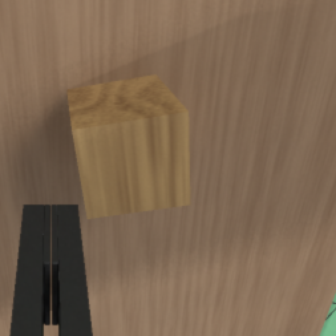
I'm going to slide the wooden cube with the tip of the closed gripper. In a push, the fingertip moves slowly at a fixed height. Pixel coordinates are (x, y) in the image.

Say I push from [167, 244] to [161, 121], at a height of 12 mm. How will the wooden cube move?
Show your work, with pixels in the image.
In the image, it goes mostly up.
The center of mass is at [123, 142]. Projected to the push's height, it's at [120, 134].
The push's line passes right of the center of mass.
Pushing up, right of the center of mass, turns it counterclockwise.
Answer: It slides, and turns counterclockwise by about 50° (seen from above).
